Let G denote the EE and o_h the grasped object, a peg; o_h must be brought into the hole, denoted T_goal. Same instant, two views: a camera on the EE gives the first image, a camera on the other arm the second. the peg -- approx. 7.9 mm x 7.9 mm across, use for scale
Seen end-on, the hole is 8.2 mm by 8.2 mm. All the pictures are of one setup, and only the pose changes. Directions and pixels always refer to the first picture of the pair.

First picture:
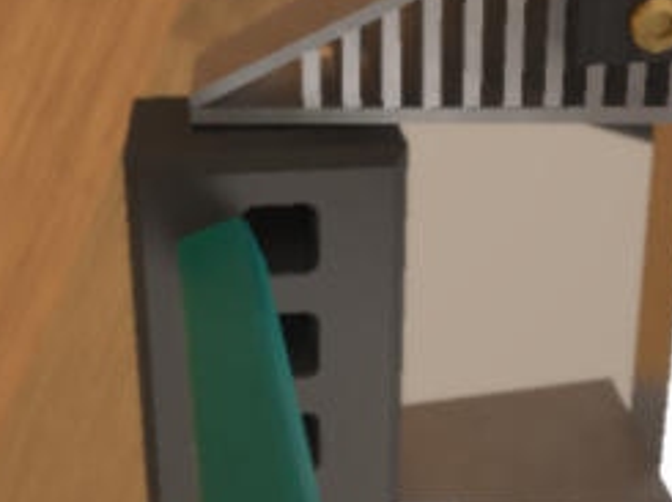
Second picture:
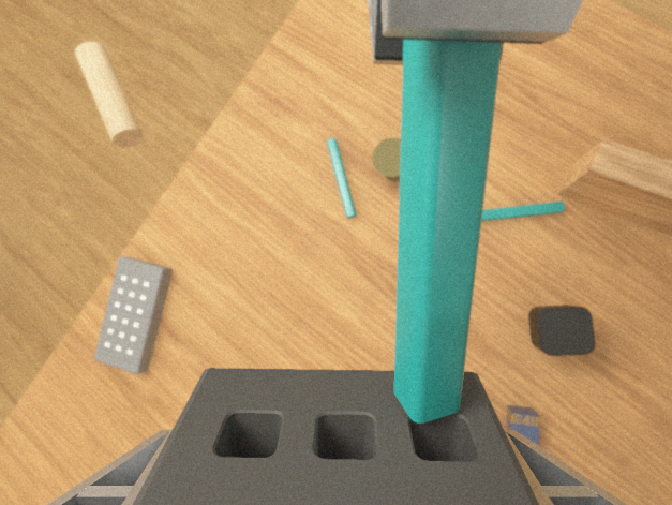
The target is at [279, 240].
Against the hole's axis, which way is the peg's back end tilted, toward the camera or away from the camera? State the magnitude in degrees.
away, 2 degrees

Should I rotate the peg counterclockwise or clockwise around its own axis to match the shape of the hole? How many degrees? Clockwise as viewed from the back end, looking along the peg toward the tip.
clockwise, 20 degrees

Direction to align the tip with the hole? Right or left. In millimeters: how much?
right, 6.3 mm

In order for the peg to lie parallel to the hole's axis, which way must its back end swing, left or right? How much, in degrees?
left, 4 degrees
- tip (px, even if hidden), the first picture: [221, 255]
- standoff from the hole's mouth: 0.5 mm

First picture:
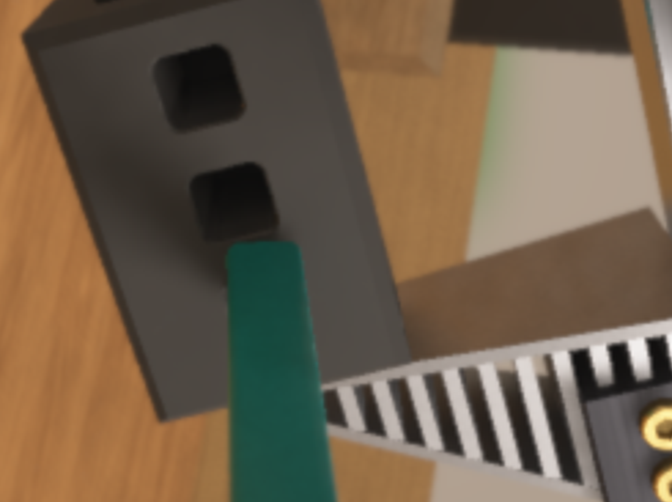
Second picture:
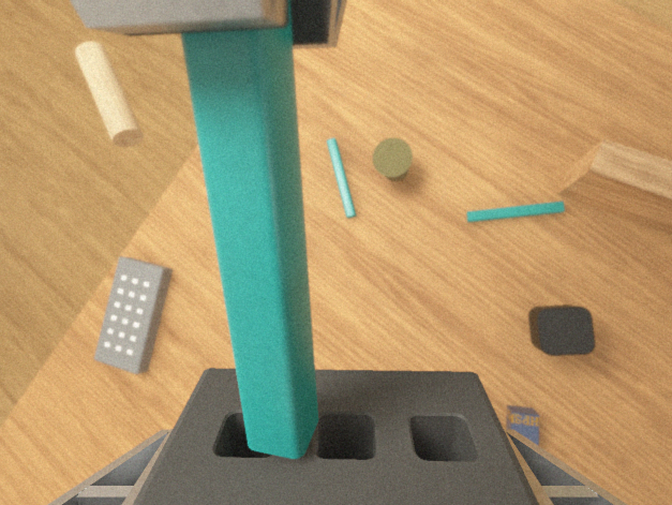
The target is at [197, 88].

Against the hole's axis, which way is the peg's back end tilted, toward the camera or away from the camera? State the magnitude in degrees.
away, 1 degree

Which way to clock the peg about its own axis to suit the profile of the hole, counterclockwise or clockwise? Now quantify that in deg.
counterclockwise, 14 degrees

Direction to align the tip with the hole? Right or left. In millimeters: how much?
left, 9.3 mm

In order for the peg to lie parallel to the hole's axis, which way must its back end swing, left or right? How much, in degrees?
left, 3 degrees
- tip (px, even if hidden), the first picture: [264, 272]
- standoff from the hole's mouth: 1.0 mm

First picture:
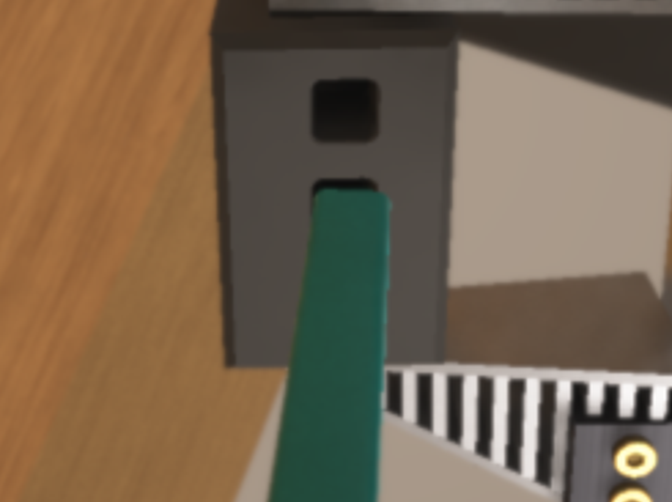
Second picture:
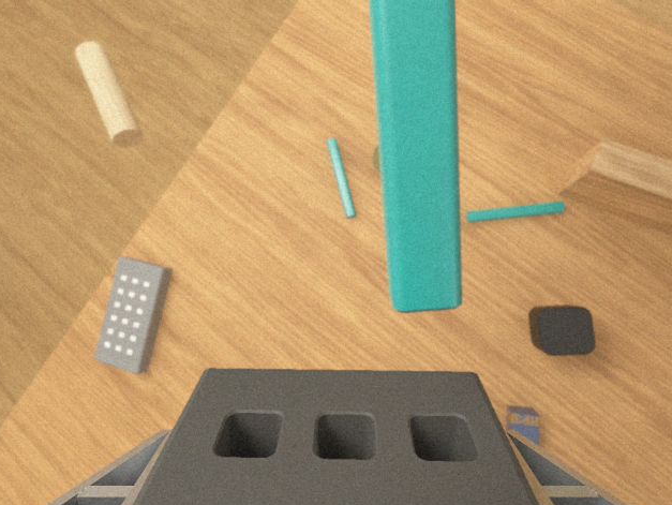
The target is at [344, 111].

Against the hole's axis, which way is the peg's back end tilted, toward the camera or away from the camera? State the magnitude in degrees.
away, 5 degrees

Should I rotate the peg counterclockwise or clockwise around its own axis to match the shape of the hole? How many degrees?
0 degrees

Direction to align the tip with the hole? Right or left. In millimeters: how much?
right, 0.7 mm

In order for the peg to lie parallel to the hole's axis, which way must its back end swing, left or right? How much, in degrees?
right, 7 degrees
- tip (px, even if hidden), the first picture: [352, 220]
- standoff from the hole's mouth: 20.5 mm

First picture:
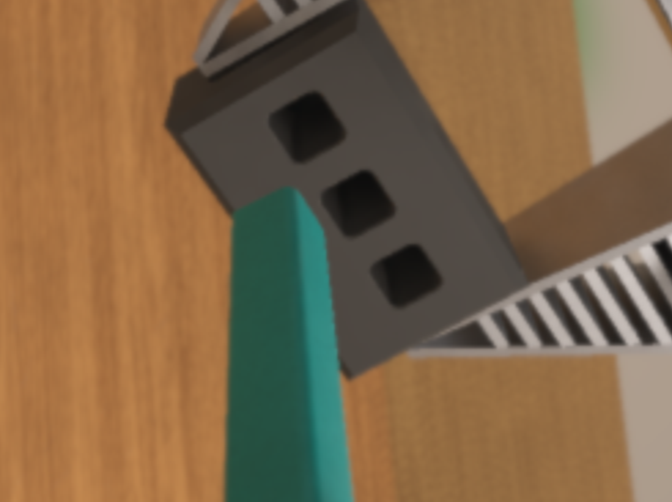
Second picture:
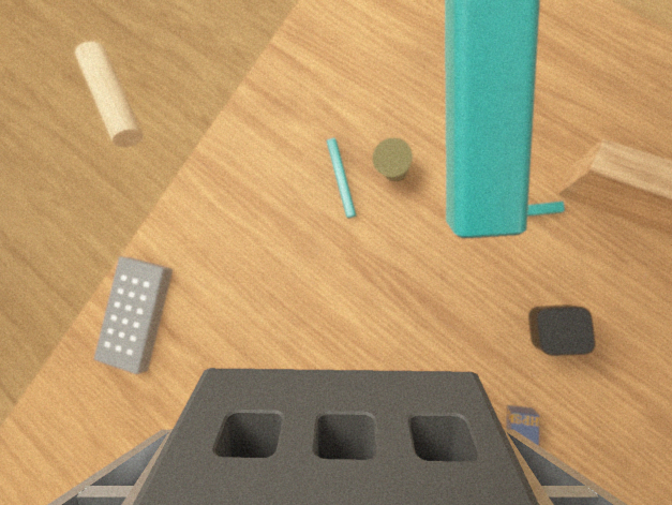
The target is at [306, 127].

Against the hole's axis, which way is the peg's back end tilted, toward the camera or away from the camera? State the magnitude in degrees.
away, 5 degrees

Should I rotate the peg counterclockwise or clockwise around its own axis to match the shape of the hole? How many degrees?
counterclockwise, 3 degrees

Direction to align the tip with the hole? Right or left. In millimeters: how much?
right, 3.8 mm

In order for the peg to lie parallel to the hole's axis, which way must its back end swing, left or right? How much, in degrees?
left, 1 degree
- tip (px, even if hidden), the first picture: [277, 224]
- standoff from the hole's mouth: 28.8 mm
